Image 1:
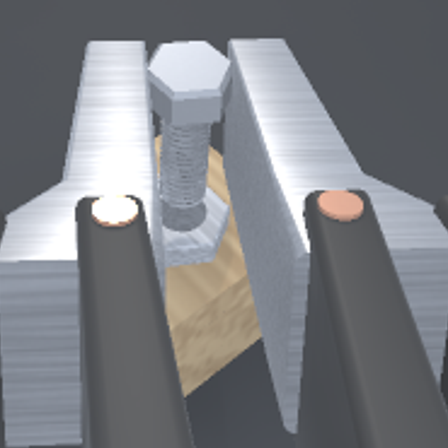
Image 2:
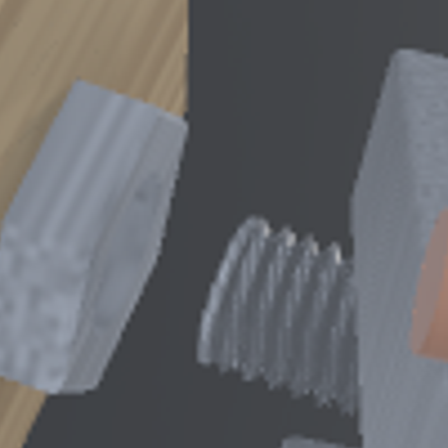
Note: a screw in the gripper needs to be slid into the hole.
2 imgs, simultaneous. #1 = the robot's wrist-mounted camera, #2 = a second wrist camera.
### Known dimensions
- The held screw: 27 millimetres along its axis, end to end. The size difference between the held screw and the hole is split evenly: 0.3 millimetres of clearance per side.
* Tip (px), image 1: (182, 190)
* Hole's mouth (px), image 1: (181, 211)
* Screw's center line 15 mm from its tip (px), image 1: (186, 125)
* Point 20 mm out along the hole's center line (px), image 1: (185, 125)
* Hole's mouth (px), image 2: (127, 253)
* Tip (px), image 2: (224, 288)
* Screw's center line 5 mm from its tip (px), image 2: (317, 321)
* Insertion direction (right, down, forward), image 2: [-0.94, -0.31, 0.11]
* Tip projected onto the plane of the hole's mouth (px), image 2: (126, 254)
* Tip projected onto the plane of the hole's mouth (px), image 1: (181, 211)
